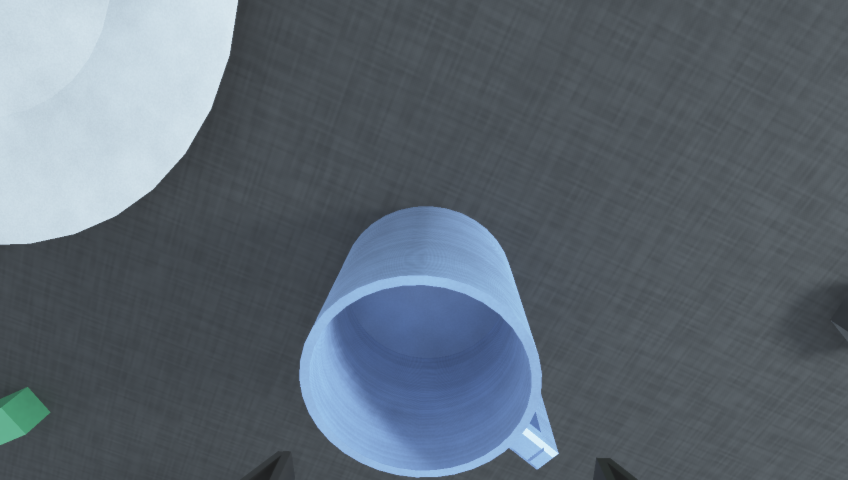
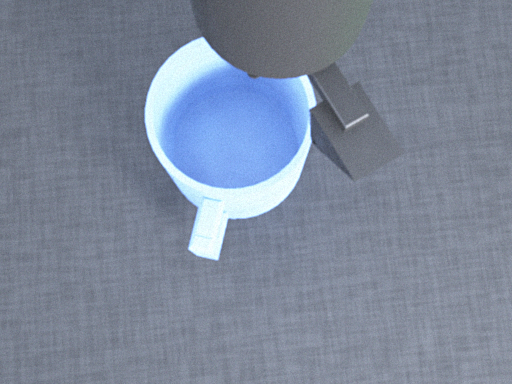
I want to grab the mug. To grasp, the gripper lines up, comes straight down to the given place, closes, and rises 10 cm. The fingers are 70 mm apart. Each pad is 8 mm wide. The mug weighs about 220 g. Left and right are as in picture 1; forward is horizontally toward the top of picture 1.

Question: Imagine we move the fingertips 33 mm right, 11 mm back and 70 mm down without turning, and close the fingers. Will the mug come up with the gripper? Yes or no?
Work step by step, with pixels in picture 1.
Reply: Open fingertips: (435, 344) and (623, 347)
Their height above the table: 64 mm
Way in: clear.
The fingers overlap it by 14 mm from their tips.
Width at the pads: 4 mm
Once gripped, the pads press on it head-on.
Weight: about 220 g
Center of mass: (433, 327), 38 mm horizontally from the middle of where it's gripped
The pads can hold that.
Answer: Yes
